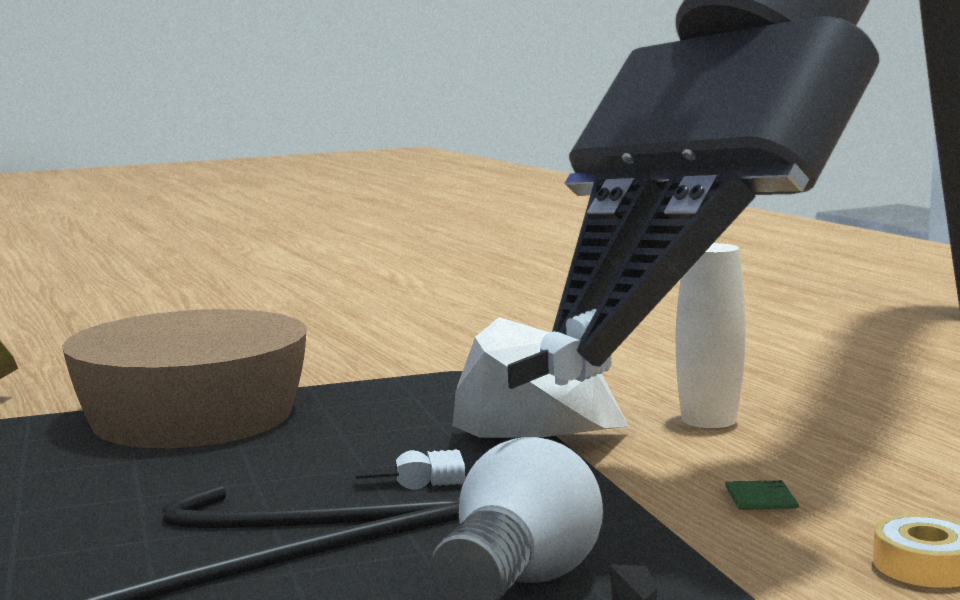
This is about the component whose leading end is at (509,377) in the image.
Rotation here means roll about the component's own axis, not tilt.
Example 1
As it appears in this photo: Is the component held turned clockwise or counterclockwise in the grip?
clockwise
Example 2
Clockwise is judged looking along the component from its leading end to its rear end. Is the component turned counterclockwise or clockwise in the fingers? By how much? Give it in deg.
clockwise, 12°
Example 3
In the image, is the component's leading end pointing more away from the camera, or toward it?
toward
